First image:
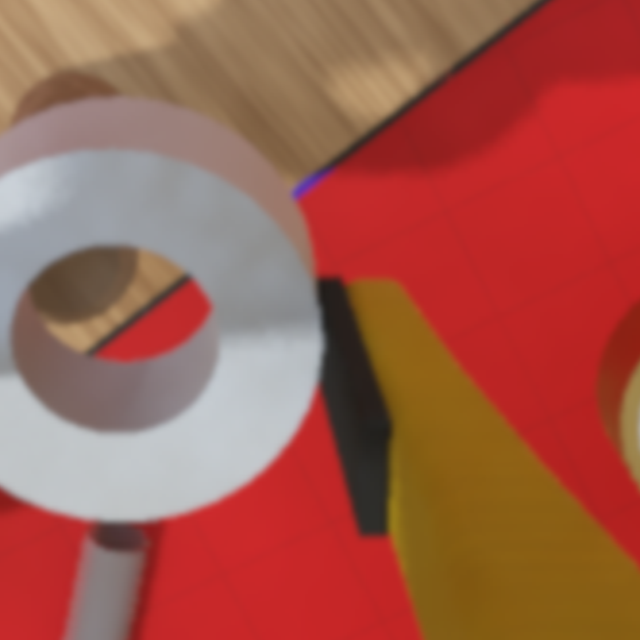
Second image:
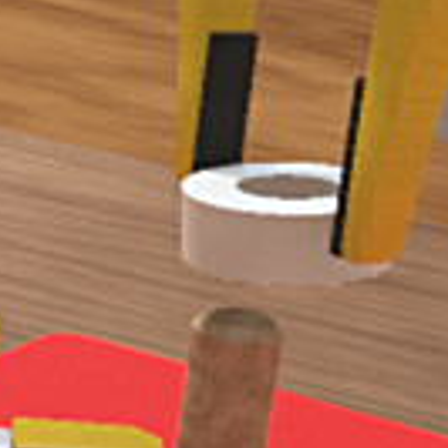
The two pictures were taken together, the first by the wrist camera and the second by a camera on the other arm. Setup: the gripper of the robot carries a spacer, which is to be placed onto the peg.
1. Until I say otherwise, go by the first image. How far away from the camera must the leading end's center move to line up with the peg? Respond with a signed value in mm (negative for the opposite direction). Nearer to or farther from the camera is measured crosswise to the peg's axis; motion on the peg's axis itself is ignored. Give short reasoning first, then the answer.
The first image: leading end at (122, 274), peg at (60, 258)
The second image: leading end at (286, 257), peg at (239, 317)
Let g be the gap along the axis, d the offset away from the first image's camera, and s the offset to the right in the first image
s ≈ 6.1 mm
In the first image it looks 0.9 mm out along the axis: 0.36 g + 0.93 d - 0.05 s = 0.9
In the second image it looks 11.3 mm out along the axis: 0.95 g - 0.18 d - 0.24 s = 11.3
Solving: g = 12.7 mm, d = -3.6 mm
Final answer: +3.6
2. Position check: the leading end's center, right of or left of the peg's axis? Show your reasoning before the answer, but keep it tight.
Leading end at (122, 274), peg at (60, 258)
Gap along the axis ≈ 12.7 mm
Pushed straight on, it lands at (122, 227)
Its miss has a component of 60.4 px right
Scale that way ≈ 9.91 px/mm
Offset = 60.4 / 9.91 = 6.1 mm
Final answer: Right
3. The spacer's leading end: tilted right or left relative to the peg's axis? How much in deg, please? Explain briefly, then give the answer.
Leading end at (122, 274)
10 mm back along its center line: (116, 327)
If it were straight, that would be at (123, 316)
The difference has a component of 6.0 px left
At about 11.43 px/mm, that's 6.0 / 11.43 = 0.5 mm
Its tail end leans asin(0.5 / 10) = 3° that way, so its leading end points right
Final answer: 3° right
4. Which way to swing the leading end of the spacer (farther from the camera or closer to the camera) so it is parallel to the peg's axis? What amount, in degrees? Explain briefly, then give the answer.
If it were straight, the spacer would be seen about 21° from end-on
It's seen about 27° from end-on
Its tail end leans 27 - 21 = 6° farther from the camera, so its leading end points closer to the camera
Final answer: 6° farther
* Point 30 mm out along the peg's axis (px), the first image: (47, 389)
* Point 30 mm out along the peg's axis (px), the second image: (262, 150)
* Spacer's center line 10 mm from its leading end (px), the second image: (288, 200)
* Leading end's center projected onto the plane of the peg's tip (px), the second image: (276, 327)
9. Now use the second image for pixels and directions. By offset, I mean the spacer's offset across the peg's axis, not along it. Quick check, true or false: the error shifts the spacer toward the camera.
True
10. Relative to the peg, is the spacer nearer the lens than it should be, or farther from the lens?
Nearer
